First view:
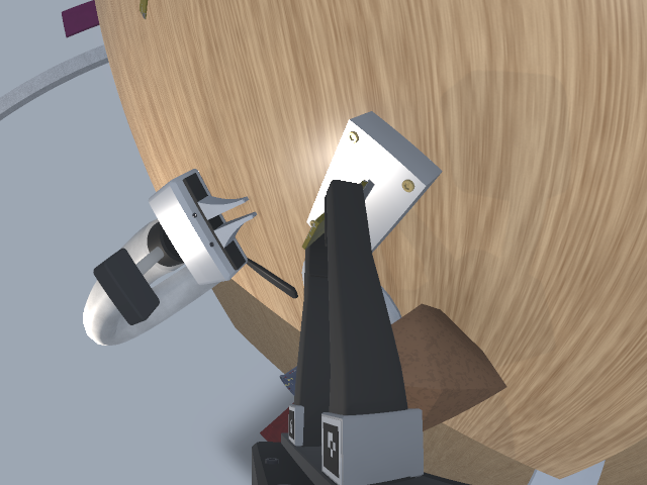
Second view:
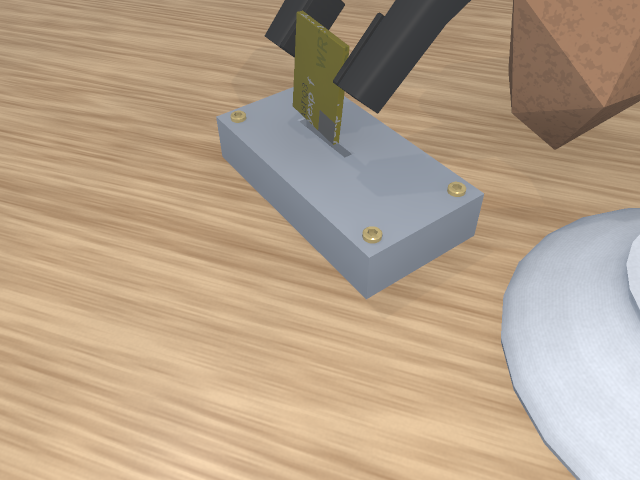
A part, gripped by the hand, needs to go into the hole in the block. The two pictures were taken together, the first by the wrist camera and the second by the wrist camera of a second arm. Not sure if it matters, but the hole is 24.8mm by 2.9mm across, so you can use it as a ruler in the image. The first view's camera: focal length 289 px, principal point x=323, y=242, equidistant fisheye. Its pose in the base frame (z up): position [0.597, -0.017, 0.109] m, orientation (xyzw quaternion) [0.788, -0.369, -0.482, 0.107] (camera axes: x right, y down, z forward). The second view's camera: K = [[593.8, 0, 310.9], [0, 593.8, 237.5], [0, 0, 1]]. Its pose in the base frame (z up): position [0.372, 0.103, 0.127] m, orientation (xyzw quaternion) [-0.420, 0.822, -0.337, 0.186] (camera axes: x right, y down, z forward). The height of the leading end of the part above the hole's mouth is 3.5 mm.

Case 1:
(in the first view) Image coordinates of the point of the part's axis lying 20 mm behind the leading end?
x=328, y=219
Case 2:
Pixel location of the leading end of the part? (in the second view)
x=314, y=124
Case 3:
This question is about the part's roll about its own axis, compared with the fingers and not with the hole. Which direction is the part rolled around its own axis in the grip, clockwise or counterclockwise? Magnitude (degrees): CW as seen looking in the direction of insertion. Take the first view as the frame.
3° clockwise
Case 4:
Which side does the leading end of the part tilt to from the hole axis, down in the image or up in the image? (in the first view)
up
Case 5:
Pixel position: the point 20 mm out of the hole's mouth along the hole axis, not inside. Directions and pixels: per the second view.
x=324, y=79
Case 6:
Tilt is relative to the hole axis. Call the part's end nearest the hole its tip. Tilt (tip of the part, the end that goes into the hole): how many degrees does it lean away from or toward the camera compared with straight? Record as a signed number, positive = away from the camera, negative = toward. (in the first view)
-2°
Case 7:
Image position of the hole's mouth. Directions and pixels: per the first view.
x=361, y=198
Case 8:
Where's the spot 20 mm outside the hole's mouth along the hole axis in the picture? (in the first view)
x=333, y=219
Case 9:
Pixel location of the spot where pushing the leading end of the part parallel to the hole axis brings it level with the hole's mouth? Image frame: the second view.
x=315, y=133
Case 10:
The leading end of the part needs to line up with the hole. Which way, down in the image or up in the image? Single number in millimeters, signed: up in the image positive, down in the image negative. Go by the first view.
-2.5
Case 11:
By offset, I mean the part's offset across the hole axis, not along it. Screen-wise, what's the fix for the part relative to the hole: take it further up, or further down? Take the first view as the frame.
Take it further down on the screen.
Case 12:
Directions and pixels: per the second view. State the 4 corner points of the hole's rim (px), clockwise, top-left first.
x=299, y=120, x=306, y=117, x=352, y=153, x=344, y=156
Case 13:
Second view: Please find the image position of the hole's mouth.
x=324, y=135
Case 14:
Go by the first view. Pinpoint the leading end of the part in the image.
x=356, y=195
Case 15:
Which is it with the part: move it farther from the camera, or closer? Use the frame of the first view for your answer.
Move it farther from the camera, 2.3 mm.
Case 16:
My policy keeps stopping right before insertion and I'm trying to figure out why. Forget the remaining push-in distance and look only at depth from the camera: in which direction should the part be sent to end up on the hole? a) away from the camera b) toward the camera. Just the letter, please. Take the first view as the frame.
a
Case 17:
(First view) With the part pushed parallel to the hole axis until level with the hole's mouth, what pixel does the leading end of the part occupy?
x=361, y=192
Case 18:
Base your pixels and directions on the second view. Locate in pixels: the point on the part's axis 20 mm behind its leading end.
x=319, y=67
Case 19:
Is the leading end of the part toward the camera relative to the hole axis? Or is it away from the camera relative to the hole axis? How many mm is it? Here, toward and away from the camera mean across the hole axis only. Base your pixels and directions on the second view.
1.3 mm away
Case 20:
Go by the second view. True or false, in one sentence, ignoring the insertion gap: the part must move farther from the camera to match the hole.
False, it must not move farther from the camera.
